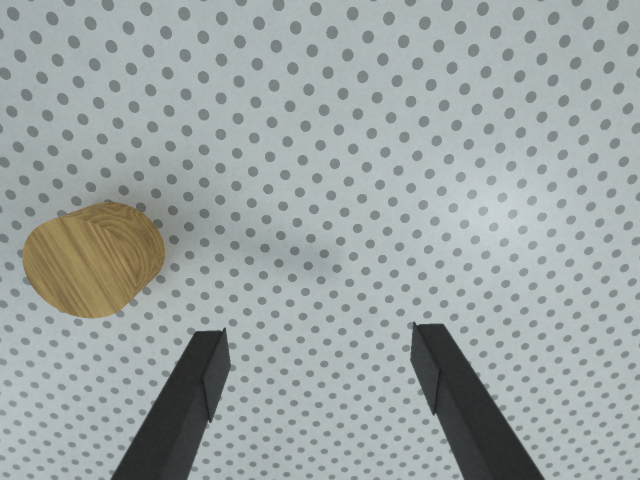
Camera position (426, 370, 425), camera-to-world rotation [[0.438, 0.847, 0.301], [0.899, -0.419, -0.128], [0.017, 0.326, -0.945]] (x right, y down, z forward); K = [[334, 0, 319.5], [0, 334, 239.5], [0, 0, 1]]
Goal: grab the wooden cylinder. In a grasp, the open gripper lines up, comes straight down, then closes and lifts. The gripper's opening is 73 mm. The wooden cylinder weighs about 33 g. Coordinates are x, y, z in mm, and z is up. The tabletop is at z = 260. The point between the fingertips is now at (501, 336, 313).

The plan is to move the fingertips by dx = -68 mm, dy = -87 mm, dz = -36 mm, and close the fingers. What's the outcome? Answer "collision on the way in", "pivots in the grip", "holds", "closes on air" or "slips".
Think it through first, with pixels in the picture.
Open fingertips: (12, 260) and (167, 256)
Their height above the table: 17 mm
Way in: clear.
The fingers overlap it by 13 mm from their tips.
Width at the pads: 47 mm
Once gripped, the pads press on it head-on.
Weight: about 33 g
Center of mass: (100, 257), 1 mm horizontally from the middle of where it's gripped
The pads can hold that.
Answer: holds

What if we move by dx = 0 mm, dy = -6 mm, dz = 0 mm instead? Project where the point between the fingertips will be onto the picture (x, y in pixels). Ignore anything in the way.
(305, 350)

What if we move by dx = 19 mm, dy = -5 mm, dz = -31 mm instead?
(326, 339)

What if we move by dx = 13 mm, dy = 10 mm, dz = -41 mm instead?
(347, 306)
